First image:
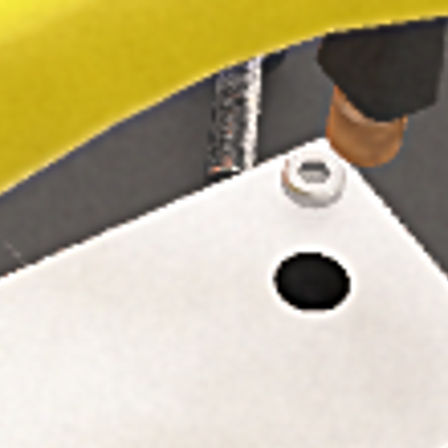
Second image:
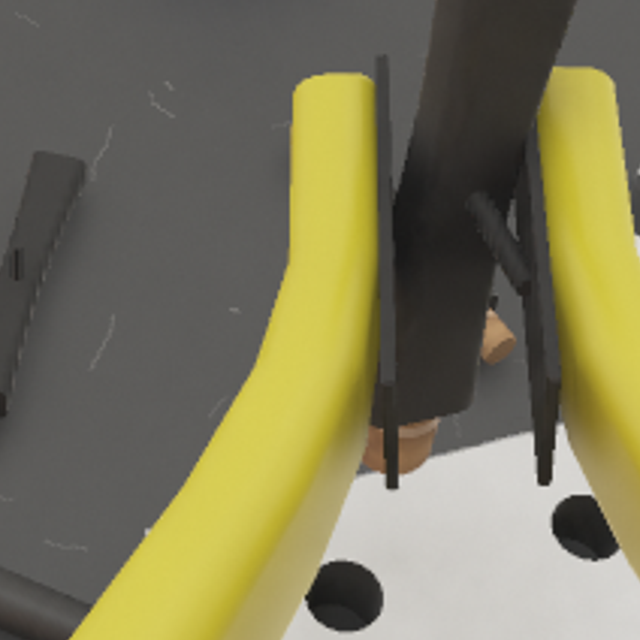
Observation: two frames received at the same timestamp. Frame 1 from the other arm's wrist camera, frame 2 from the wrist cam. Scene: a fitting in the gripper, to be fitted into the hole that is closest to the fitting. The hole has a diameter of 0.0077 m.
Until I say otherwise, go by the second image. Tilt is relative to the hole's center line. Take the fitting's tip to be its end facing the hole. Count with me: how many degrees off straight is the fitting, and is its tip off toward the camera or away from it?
3 degrees, toward the camera.

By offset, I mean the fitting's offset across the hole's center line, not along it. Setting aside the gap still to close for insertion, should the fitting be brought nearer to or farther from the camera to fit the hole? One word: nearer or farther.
nearer
